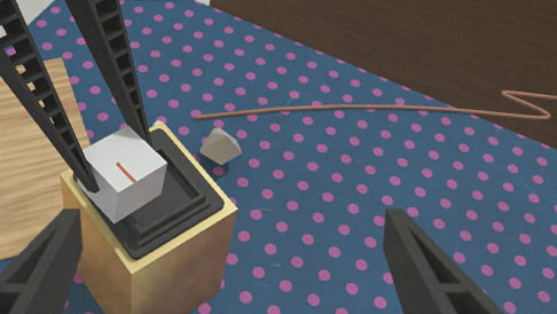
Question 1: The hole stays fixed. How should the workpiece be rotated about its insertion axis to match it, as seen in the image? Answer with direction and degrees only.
clockwise 6 degrees
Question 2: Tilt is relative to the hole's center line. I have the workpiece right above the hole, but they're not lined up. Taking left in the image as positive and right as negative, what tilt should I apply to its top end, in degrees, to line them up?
5°
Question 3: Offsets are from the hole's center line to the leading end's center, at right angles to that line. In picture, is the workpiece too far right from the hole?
No
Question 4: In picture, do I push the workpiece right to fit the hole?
Yes
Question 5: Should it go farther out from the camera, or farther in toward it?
Farther out from the camera, 10 mm.
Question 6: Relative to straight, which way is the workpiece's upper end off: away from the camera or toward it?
Its upper end is off away from the camera.
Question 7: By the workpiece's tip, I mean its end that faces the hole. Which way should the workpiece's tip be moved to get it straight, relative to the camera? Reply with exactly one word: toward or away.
away
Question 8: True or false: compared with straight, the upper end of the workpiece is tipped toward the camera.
False
